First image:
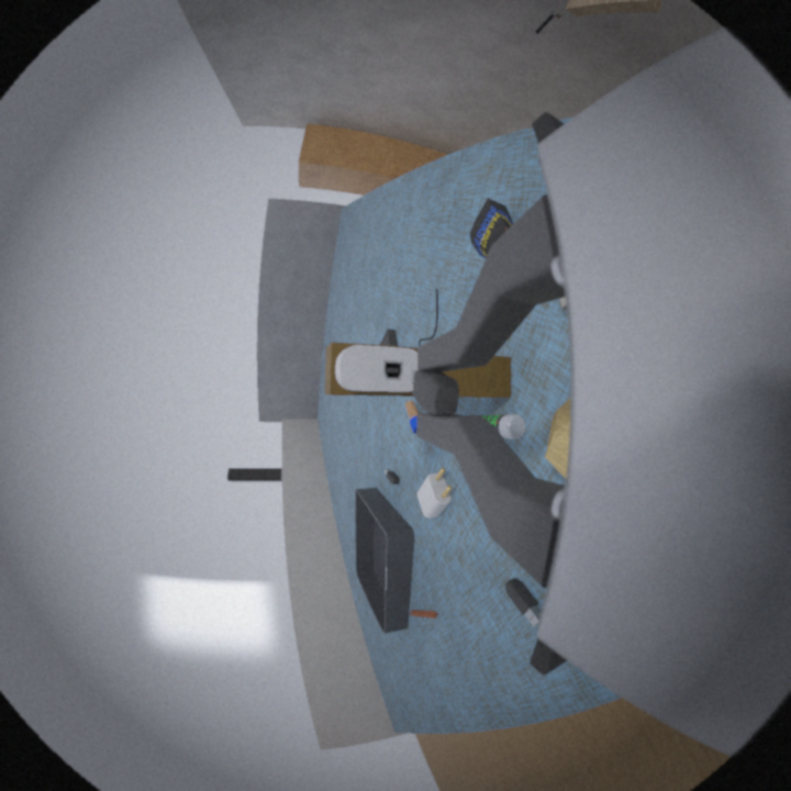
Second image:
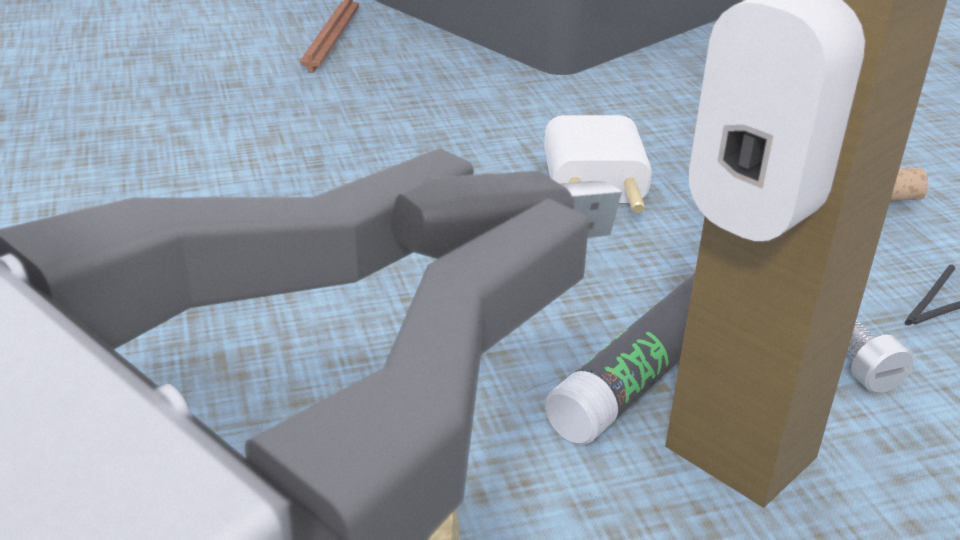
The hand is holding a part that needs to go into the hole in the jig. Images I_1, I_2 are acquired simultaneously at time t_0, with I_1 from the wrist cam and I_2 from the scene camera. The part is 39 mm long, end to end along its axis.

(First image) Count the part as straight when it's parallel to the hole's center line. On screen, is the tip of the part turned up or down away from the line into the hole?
up

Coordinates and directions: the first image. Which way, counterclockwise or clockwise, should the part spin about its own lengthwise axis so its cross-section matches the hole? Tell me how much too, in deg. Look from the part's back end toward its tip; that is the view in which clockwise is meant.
0°

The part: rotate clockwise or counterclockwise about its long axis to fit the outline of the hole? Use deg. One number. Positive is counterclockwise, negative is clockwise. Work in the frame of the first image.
0

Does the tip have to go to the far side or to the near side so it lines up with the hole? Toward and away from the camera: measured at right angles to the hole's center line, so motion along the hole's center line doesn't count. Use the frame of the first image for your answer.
Far side

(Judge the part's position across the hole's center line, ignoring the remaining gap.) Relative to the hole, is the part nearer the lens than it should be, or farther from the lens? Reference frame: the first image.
Nearer

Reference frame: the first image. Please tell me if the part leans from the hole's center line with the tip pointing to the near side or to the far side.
Far side

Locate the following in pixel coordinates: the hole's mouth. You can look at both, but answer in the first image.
(393, 370)

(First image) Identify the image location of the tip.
(420, 379)

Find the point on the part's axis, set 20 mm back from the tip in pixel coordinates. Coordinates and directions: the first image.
(431, 388)

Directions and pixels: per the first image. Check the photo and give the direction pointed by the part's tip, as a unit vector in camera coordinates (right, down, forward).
[-0.12, -0.21, 0.97]

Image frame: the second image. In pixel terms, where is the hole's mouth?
(743, 153)

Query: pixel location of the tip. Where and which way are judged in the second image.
(603, 204)

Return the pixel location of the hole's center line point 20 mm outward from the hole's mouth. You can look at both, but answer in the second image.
(680, 188)

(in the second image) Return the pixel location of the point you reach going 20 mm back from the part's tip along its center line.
(510, 213)

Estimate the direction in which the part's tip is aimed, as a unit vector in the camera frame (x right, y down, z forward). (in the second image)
[0.80, -0.11, 0.58]

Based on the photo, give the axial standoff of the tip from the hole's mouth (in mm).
34.6

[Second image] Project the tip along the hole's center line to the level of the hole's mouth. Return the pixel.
(718, 142)

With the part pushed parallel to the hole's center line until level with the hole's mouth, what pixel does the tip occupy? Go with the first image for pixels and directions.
(392, 380)

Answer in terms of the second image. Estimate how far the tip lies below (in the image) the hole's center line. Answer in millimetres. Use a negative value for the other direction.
-4.0

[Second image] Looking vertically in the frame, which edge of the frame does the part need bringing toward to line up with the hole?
The bottom edge
